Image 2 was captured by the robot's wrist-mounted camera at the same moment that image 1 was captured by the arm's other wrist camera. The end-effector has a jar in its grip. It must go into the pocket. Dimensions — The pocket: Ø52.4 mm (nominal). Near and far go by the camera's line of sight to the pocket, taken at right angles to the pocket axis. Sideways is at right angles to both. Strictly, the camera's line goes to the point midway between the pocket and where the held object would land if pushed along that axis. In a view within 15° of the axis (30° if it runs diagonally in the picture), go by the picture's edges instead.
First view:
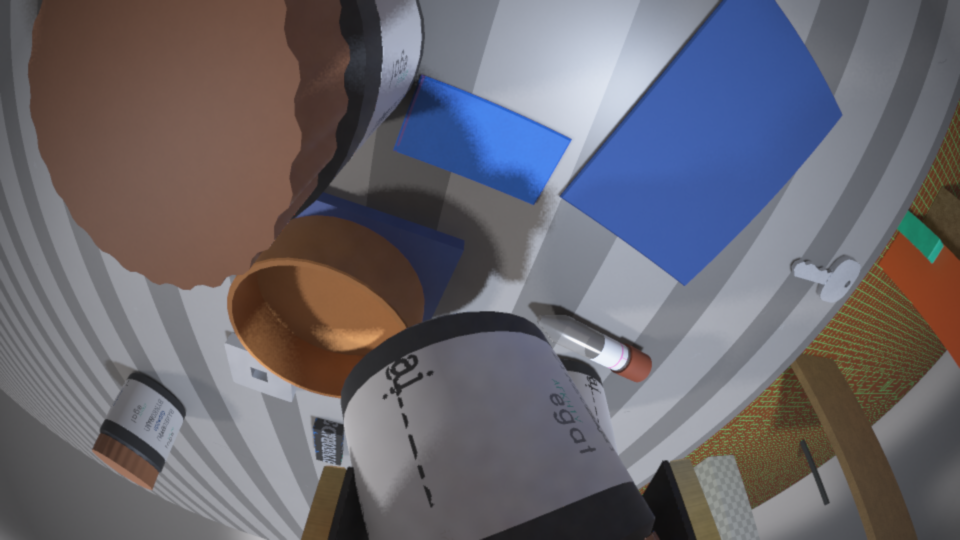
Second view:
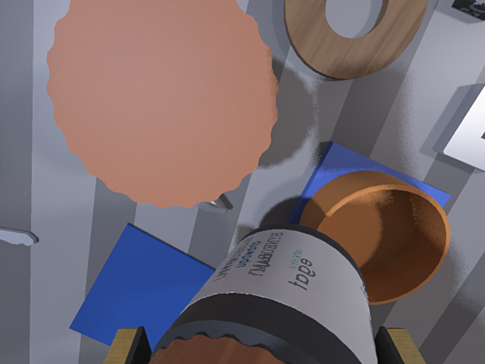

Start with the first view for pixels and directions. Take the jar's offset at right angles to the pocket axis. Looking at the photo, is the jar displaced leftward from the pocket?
No
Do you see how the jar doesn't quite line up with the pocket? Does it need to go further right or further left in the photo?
It needs to go further left.
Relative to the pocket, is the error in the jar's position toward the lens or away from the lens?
Toward the lens
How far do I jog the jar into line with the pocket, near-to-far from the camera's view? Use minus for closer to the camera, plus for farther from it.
+17 mm
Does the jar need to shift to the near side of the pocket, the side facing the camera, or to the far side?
far
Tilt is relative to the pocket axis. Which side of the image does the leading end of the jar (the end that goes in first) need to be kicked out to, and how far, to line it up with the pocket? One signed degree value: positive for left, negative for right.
-21°
